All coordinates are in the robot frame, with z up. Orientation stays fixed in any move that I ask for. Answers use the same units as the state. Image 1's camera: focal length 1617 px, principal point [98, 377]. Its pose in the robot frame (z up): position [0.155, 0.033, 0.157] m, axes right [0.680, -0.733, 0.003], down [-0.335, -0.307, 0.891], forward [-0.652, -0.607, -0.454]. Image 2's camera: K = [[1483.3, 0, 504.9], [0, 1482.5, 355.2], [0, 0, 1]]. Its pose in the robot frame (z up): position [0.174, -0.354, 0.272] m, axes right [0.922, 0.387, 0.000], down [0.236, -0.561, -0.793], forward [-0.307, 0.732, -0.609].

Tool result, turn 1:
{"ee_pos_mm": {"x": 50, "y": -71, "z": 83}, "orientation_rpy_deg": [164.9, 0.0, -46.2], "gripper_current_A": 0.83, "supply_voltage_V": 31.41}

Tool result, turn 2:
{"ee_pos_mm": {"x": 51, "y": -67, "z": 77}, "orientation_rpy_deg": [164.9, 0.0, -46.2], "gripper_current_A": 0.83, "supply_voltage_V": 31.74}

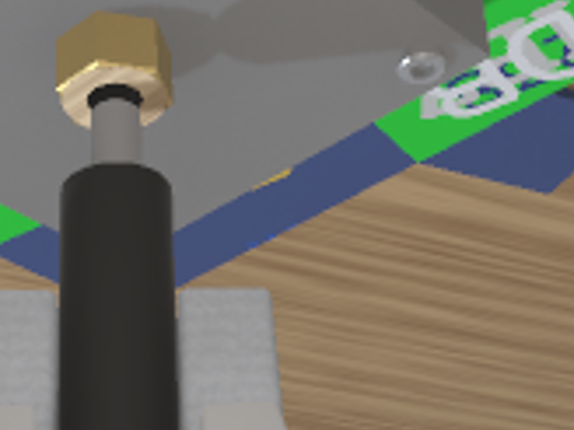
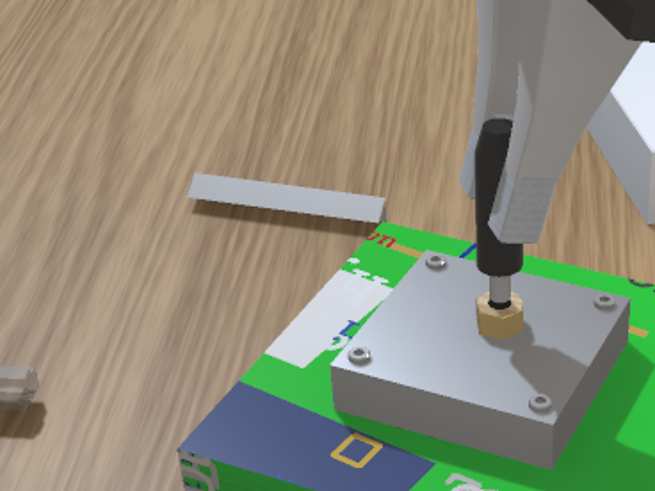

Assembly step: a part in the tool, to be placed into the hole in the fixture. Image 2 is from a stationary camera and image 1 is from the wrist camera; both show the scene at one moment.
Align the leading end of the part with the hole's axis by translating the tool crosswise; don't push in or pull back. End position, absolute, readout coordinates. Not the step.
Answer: {"x": 51, "y": -67, "z": 77}
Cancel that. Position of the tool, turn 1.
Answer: {"x": 50, "y": -71, "z": 83}
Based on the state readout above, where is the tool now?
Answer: {"x": 51, "y": -67, "z": 77}
